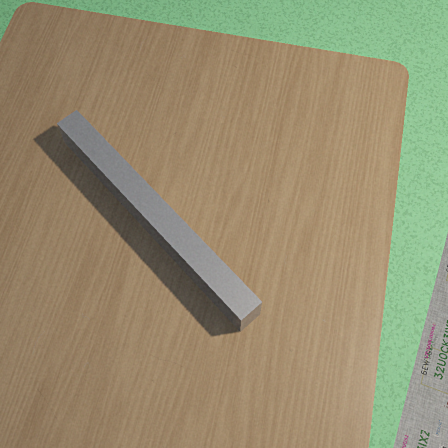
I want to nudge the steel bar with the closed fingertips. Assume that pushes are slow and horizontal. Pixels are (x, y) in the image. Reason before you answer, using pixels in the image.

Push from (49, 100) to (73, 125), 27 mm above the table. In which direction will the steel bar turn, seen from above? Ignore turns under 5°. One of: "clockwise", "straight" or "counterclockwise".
Center of mass: (154, 214)
The line of the push goes through the center of mass.
That leaves almost no lever to turn it.
Answer: straight
